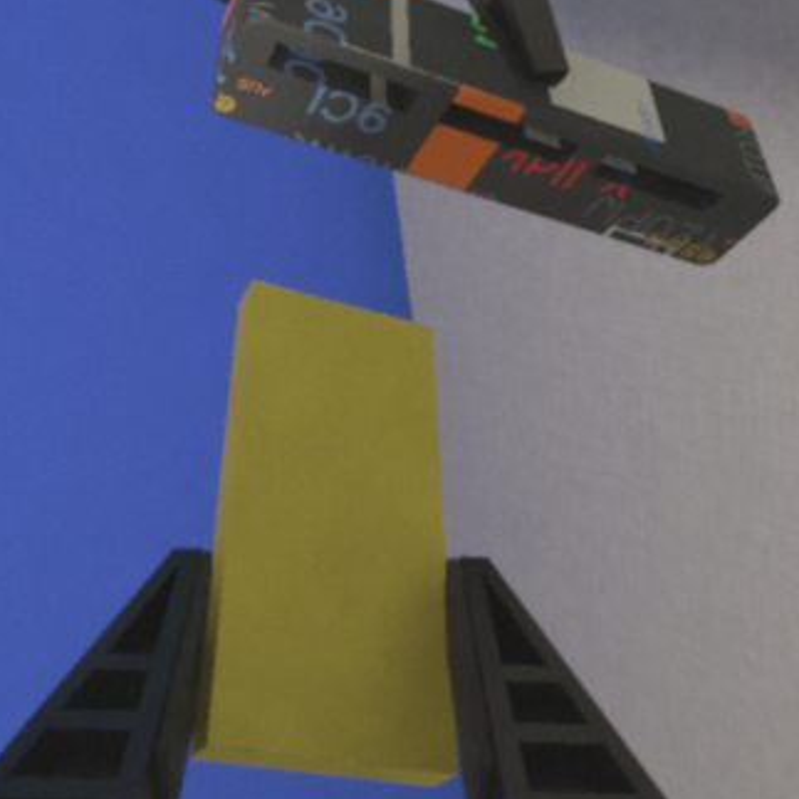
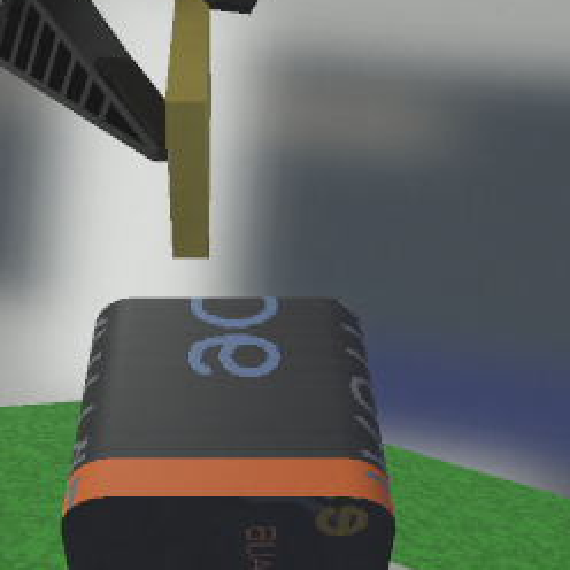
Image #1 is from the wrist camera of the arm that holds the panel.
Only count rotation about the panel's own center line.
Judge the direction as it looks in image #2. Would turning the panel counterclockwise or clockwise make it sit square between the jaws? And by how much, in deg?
Clockwise, 21°
